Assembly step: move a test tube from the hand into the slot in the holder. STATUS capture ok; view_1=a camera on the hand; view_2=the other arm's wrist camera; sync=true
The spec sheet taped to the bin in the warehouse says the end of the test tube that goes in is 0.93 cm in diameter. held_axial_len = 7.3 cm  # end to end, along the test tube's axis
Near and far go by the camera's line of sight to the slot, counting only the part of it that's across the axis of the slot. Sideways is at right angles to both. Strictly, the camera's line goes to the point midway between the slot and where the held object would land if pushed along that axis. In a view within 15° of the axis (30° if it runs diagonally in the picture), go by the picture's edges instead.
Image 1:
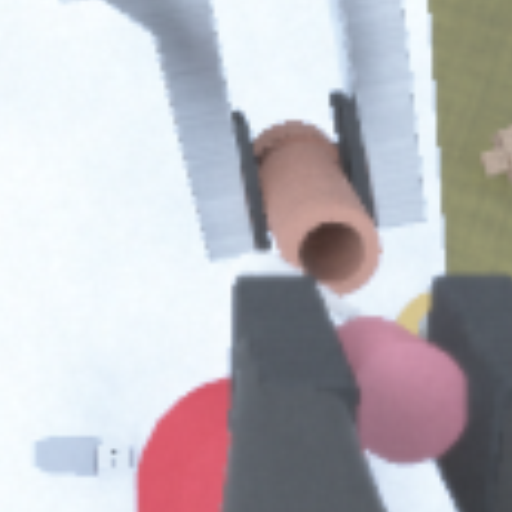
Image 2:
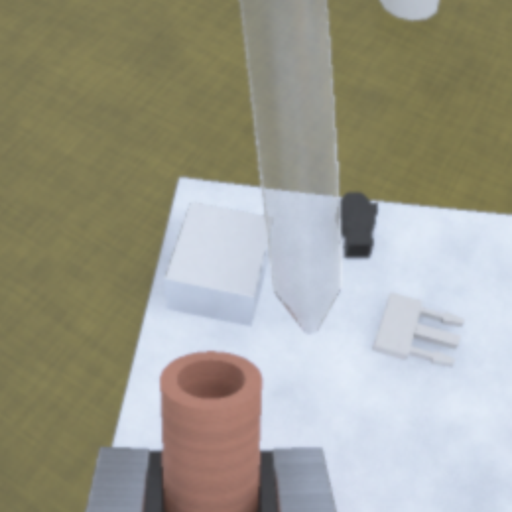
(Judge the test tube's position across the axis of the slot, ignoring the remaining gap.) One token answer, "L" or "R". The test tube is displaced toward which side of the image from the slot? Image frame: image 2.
R

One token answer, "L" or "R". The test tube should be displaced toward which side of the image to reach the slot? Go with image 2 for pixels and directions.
L

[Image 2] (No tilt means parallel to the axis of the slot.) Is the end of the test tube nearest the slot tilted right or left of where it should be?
right

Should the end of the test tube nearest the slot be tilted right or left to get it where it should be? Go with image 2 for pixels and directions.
left

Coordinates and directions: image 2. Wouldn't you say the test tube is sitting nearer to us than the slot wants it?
Yes

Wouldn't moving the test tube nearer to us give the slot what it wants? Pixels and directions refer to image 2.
No

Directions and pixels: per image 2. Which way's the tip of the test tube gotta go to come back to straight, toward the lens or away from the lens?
Toward

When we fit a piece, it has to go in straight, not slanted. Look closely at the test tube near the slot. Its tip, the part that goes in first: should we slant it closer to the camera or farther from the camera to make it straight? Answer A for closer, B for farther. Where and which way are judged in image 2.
A
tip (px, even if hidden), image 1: [247, 274]
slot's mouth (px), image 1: [332, 252]
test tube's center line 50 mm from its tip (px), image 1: [339, 348]
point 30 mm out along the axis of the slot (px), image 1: [371, 335]
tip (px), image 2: [310, 328]
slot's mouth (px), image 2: [211, 378]
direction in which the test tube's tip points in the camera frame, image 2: [0.12, 0.89, 0.45]
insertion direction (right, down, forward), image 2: [0.00, 0.97, 0.26]
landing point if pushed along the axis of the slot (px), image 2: [306, 392]
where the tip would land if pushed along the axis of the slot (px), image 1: [238, 246]
